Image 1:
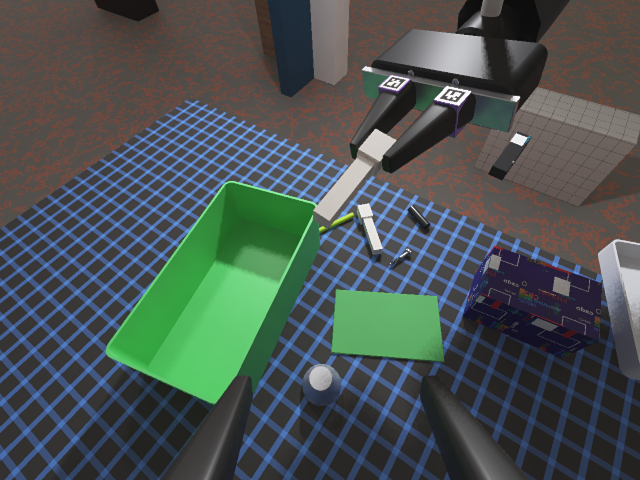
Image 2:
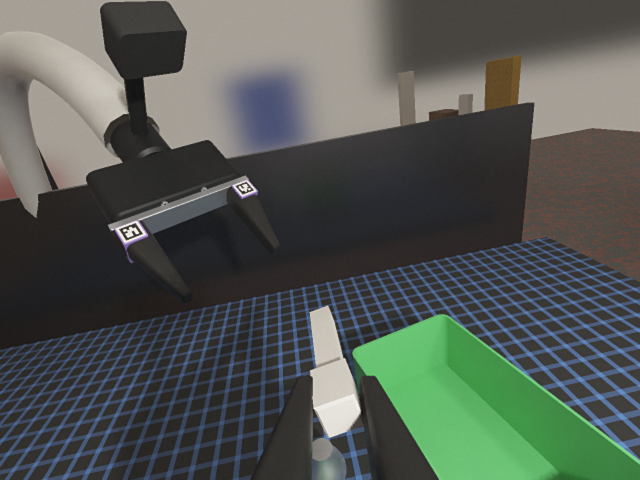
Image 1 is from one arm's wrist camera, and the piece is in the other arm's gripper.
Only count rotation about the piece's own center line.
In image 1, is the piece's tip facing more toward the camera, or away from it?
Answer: toward

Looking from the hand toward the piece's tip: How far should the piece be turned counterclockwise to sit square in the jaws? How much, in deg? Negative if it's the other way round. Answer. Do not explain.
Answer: -20

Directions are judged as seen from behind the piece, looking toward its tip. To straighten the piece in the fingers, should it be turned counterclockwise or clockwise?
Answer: clockwise

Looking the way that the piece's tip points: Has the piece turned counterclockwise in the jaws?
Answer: yes
